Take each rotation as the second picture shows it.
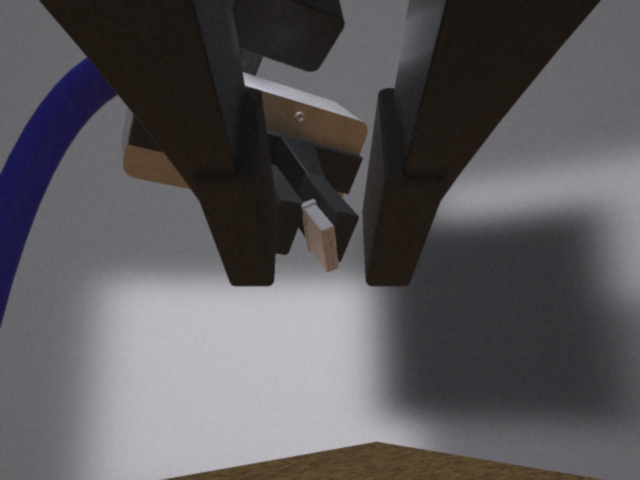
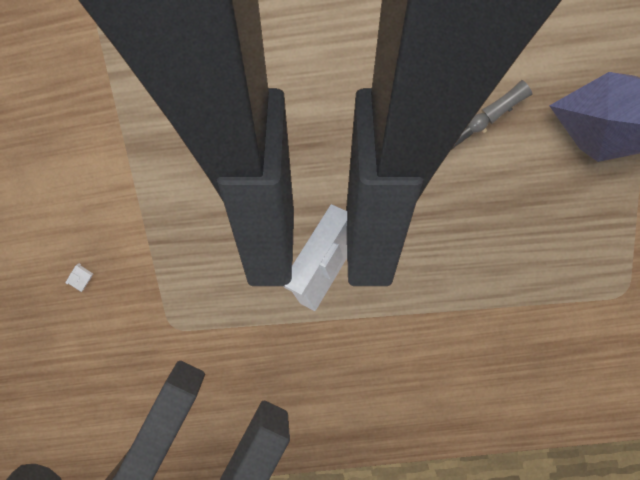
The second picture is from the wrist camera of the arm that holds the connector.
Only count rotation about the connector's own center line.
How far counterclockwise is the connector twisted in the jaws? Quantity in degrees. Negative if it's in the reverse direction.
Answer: -31

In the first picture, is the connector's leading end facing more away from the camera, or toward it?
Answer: Toward

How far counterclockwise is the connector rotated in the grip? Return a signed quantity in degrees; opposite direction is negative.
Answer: -31
